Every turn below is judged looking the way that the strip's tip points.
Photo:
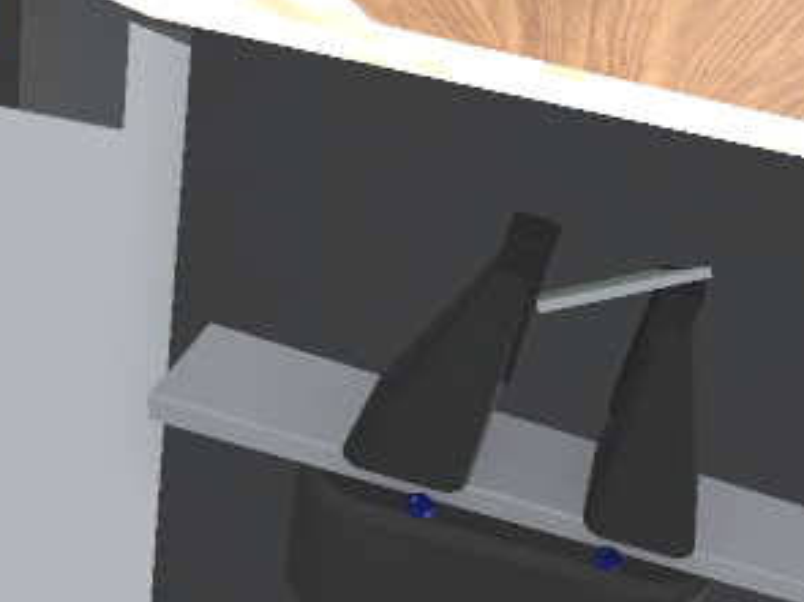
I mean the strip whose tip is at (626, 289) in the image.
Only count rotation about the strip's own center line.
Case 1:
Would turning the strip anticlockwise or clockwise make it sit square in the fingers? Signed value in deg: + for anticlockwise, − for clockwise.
31
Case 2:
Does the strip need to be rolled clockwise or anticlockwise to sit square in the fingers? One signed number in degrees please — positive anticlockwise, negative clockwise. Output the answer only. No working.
31
